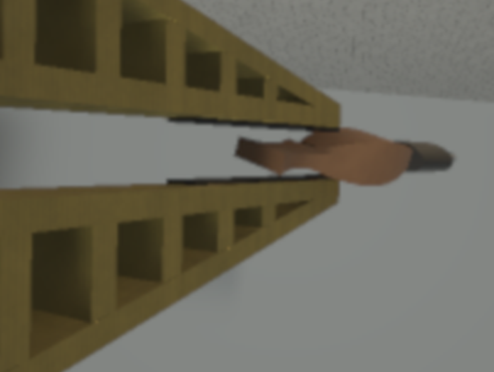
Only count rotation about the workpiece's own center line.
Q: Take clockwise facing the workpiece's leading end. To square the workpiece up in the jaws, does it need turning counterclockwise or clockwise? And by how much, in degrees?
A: 17° clockwise
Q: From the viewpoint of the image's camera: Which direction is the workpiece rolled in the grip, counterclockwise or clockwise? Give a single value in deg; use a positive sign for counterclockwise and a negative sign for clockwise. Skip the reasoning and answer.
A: -17
